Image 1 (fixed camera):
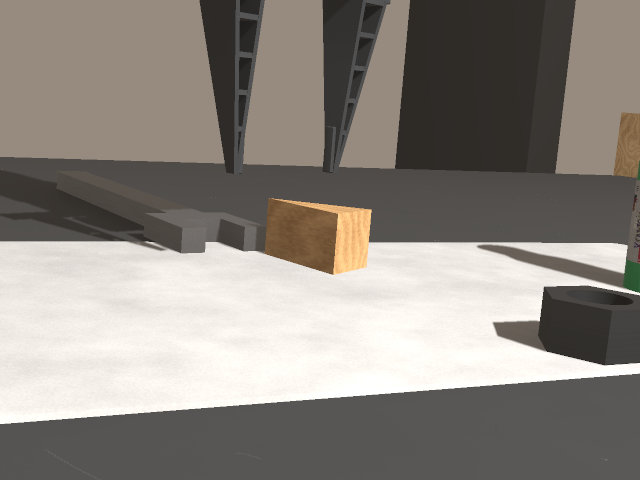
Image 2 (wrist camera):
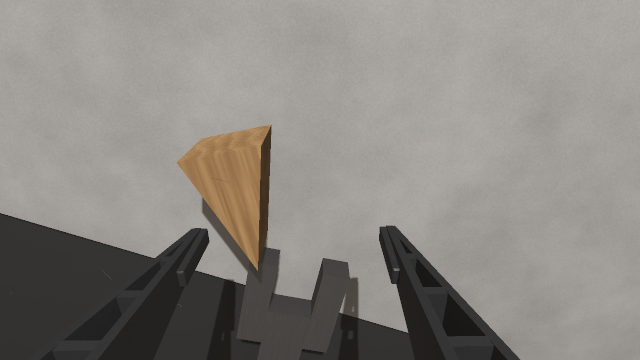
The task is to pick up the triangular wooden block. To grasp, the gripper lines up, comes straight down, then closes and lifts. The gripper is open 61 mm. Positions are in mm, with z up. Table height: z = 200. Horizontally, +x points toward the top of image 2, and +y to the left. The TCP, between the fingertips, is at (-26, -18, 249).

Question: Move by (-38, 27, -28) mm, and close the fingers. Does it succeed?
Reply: No.

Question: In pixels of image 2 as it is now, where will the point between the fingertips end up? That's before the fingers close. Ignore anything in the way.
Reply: (242, 270)

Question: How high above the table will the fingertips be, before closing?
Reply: 21 mm
